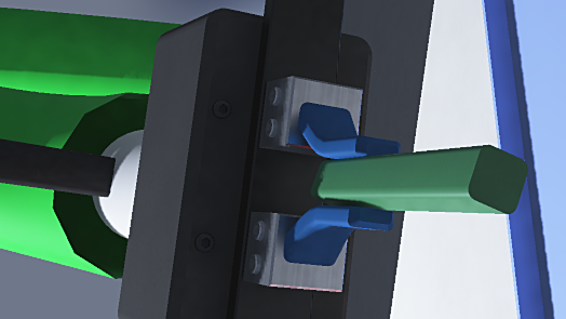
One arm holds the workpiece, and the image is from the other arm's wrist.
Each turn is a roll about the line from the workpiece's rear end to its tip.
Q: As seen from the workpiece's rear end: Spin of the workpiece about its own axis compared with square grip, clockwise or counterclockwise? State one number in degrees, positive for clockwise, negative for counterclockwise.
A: -15
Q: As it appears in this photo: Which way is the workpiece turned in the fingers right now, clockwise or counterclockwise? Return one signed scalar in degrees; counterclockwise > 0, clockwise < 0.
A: -15
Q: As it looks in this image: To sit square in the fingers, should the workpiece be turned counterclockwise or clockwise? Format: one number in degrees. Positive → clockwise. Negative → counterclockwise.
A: -15
